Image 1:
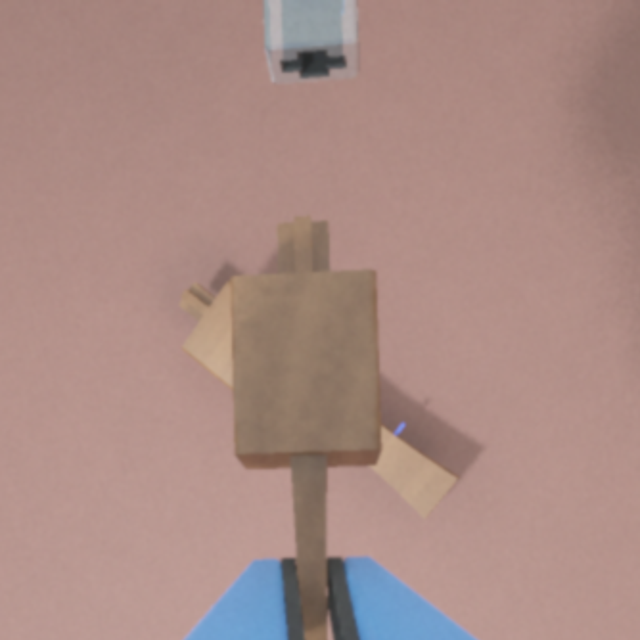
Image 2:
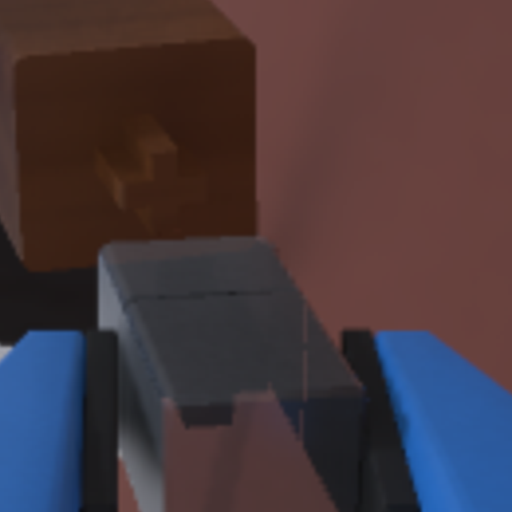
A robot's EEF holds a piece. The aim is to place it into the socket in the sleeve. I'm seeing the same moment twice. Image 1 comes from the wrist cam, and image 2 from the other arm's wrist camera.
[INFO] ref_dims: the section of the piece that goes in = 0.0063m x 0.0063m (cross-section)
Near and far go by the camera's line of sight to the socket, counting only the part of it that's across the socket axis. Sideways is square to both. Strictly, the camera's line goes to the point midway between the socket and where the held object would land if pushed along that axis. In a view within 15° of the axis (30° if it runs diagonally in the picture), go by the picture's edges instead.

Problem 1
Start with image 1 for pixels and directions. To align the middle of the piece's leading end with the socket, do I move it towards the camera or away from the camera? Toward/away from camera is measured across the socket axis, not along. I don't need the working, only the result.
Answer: Towards

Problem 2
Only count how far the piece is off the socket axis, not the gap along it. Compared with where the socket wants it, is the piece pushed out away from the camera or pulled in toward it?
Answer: Pushed out

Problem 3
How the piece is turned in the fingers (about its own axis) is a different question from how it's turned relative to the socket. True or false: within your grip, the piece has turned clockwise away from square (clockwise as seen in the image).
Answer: False

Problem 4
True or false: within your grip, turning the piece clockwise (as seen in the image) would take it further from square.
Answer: False

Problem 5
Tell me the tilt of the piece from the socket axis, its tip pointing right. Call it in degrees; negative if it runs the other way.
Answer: 0

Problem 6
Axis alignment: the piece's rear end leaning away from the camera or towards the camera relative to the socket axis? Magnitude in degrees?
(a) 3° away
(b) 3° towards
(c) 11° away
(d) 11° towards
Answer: b

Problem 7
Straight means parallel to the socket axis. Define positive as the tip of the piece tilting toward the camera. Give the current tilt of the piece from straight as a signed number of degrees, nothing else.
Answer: -3

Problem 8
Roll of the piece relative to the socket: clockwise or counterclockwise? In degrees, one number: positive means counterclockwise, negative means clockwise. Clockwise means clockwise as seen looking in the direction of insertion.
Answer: -2

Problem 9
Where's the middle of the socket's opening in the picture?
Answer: (313, 64)

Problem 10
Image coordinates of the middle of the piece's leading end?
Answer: (303, 224)

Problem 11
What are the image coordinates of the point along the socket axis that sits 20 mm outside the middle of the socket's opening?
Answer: (318, 230)

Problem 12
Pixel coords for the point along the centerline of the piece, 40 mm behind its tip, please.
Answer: (311, 551)

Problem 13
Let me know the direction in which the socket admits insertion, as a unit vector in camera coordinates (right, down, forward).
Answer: [-0.03, -1.00, 0.00]

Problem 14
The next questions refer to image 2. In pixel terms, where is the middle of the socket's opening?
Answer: (184, 318)

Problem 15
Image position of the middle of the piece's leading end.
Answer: (165, 192)

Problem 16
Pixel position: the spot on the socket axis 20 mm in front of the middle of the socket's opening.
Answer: (133, 213)

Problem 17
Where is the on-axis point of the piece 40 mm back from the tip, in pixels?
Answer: (58, 46)

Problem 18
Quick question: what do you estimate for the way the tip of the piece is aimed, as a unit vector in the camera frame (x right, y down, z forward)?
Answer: [0.21, 0.35, -0.91]

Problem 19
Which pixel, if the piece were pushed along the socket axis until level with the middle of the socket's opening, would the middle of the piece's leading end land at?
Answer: (216, 288)

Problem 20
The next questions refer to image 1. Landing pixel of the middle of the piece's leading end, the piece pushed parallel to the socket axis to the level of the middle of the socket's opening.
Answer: (298, 72)

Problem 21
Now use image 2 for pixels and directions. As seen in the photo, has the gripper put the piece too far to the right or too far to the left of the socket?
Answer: It has put it too far to the right.

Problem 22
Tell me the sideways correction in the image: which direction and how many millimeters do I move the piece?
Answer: Left, 3 mm
